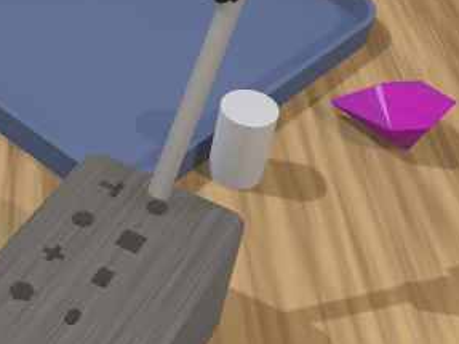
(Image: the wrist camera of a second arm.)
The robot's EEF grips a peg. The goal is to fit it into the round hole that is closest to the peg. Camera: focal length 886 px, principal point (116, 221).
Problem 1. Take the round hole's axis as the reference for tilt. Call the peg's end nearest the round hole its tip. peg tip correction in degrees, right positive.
12
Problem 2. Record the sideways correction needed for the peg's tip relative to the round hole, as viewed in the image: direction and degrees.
Right, 12°
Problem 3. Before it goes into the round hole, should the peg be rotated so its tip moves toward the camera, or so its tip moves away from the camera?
It should be rotated so its tip moves away from the camera.
